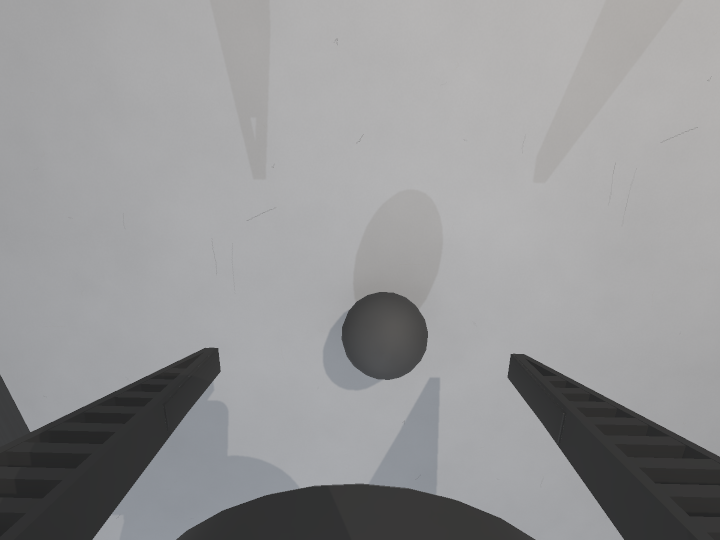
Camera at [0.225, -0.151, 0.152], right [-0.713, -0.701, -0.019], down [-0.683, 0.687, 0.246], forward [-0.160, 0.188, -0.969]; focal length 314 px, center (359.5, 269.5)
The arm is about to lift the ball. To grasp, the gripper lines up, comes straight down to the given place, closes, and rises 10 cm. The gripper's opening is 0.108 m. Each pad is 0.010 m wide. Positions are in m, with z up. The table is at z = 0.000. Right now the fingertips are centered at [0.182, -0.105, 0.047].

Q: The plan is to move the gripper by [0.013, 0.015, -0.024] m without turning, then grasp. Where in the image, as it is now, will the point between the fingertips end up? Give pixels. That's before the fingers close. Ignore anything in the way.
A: [318, 336]

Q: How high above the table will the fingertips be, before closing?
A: 0.023 m

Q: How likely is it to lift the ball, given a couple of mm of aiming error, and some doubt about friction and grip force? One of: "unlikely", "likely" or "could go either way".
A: likely
